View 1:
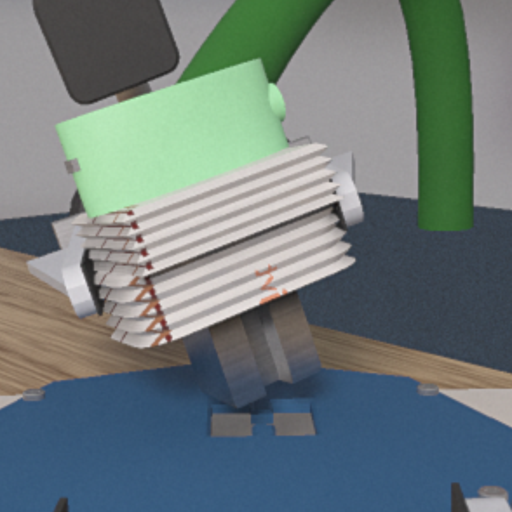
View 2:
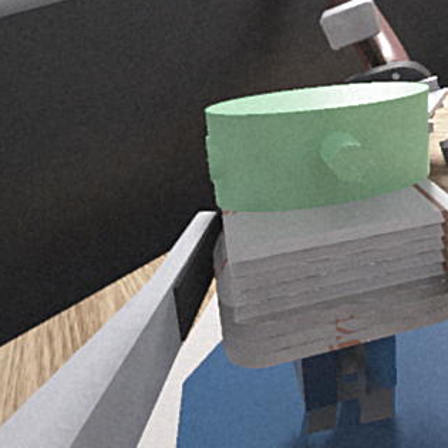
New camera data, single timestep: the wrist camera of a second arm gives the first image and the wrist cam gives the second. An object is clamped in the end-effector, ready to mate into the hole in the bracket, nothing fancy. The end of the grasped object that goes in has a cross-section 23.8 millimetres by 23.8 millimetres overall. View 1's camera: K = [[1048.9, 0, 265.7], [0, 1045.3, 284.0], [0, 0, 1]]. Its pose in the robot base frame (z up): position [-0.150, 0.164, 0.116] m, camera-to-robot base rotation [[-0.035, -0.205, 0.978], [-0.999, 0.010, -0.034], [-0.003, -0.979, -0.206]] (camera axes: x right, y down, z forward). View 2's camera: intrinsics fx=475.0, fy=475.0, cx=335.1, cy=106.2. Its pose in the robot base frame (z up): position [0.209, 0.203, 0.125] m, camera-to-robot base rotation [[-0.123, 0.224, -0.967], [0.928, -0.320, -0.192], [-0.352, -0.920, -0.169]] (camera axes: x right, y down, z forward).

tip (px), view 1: [261, 383]
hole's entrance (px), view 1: [262, 416]
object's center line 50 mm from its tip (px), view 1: [195, 192]
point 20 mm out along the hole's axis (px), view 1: [262, 338]
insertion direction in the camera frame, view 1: [0.00, 0.98, 0.21]
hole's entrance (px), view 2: [348, 383]
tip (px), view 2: [338, 366]
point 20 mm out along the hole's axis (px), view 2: [323, 323]
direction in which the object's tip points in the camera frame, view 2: [0.05, 0.97, 0.24]
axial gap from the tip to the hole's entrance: 7.9 mm
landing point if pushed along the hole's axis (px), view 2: [349, 390]
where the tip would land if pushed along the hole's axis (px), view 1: [261, 413]
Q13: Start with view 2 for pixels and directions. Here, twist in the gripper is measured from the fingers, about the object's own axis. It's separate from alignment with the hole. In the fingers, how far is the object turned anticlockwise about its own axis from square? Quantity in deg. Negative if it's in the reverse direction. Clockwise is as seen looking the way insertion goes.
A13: 17
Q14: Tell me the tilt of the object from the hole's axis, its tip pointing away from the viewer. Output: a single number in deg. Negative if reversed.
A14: 9
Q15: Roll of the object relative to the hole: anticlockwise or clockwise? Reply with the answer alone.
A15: anticlockwise
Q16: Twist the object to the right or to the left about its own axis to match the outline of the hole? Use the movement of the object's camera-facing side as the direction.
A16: left
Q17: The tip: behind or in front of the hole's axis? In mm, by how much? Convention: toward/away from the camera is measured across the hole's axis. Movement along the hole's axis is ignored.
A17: in front, 2.2 mm
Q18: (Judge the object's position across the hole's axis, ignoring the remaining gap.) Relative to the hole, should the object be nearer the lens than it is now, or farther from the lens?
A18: Farther
